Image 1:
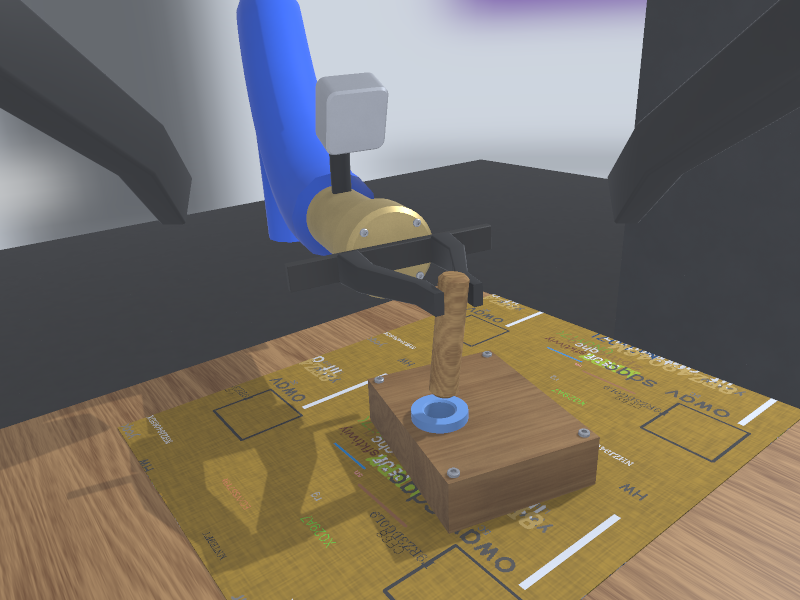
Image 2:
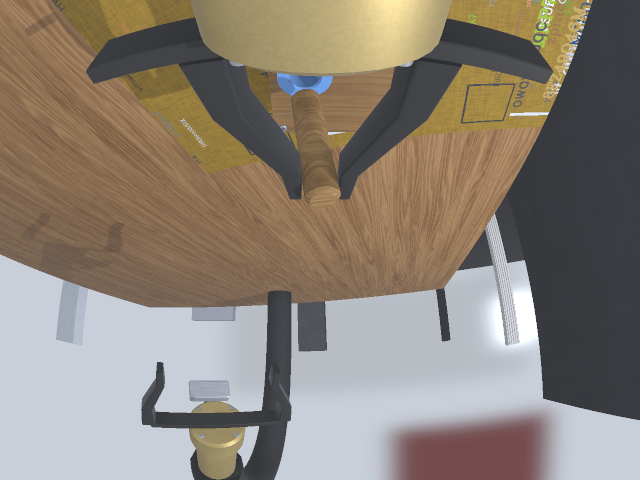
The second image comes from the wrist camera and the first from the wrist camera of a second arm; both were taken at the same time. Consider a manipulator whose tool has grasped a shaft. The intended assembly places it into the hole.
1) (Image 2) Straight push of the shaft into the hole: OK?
Not yet. Tilt the shaft's tail end 6 deg to the left, pivoting on its leading end. Move the shaft 5 mm toward the viewer. Then slide it straight in.

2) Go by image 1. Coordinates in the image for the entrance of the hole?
(439, 408)

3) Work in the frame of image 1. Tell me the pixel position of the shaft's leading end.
(443, 393)

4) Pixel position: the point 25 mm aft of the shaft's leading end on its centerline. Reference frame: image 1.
(447, 349)

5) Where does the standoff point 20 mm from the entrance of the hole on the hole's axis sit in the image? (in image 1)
(438, 376)

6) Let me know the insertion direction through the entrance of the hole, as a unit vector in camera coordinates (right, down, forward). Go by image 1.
[0.04, 0.93, 0.38]

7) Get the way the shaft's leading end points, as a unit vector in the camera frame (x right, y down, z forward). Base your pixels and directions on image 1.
[-0.06, 0.94, 0.33]

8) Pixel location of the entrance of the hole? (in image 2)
(304, 77)

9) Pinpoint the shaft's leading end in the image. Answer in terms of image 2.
(305, 97)

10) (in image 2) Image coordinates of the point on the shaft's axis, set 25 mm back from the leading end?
(310, 130)

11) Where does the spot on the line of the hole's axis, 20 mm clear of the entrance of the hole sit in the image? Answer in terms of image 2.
(304, 100)

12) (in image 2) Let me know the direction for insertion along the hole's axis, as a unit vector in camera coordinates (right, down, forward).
[-0.03, -0.92, 0.38]

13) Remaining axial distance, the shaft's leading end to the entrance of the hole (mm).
12 mm

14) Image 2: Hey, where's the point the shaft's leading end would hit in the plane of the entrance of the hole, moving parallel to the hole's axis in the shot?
(305, 83)

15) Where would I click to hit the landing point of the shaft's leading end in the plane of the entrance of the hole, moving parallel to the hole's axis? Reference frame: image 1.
(443, 412)

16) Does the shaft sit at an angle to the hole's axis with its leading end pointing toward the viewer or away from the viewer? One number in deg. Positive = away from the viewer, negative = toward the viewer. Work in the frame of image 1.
-3

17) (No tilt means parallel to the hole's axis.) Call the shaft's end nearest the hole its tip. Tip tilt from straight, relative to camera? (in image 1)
3° toward the camera.

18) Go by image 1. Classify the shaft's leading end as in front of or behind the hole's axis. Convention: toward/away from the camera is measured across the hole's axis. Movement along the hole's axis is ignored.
In front

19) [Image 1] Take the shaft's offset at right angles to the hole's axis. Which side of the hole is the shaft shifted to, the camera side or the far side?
The camera side, 4 mm.
